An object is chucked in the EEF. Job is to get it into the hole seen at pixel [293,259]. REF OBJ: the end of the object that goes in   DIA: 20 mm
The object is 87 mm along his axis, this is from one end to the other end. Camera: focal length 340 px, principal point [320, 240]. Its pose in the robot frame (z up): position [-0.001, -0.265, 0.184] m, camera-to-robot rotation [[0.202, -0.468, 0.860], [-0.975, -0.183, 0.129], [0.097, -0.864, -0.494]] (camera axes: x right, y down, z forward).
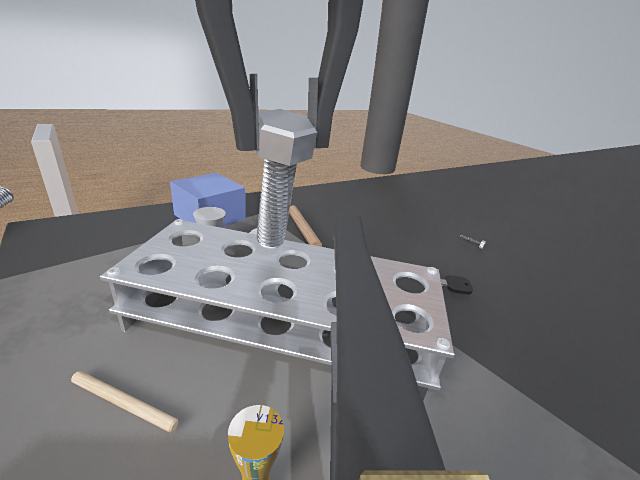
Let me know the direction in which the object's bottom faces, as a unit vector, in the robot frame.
[0.16, 0.13, -0.98]

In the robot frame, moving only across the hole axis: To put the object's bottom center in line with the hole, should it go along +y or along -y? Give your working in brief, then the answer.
Move right ≈ 17.1 mm, along [0.27, -0.96, 0.00]
Move farther from the camera ≈ -4.4 mm, along [0.96, 0.27, 0.00]
y: 17.1 × -0.96 + -4.4 × 0.27 = -17.6 mm
Answer: -y

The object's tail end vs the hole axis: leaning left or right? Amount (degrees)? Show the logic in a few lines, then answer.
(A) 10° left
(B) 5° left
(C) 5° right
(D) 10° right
Bottom at [270, 239]
50 mm back along its center line: [278, 179]
If it were straight, that would be at [272, 172]
The difference has a component of 6.8 px right
At about 1.61 px/mm, that's 6.8 / 1.61 = 4.2 mm
Its tail end leans asin(4.2 / 50) = 5° that way, so its bottom points left
Answer: C

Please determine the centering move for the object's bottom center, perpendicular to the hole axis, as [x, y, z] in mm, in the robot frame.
[0.4, -17.6, 0.0]

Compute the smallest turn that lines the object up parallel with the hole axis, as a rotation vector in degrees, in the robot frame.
[-8, 9, 0]

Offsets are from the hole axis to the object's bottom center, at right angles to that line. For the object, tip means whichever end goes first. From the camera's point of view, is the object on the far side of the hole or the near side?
The far side

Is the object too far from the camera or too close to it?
Too far from the camera, by 4.4 mm.

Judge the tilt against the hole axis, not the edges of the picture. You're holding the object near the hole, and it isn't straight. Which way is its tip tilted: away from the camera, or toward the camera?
away

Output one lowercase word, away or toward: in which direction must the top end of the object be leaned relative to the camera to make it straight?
away

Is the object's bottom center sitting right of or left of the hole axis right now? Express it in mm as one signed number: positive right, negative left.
-17.1

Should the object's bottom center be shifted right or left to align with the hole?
right

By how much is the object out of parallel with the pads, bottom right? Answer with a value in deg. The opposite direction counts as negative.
0
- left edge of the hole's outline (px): [279, 258]
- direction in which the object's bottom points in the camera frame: [-0.19, 0.75, 0.63]

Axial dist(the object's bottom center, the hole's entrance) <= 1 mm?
no
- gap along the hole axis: 12.5 mm
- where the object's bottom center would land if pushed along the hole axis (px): [269, 254]
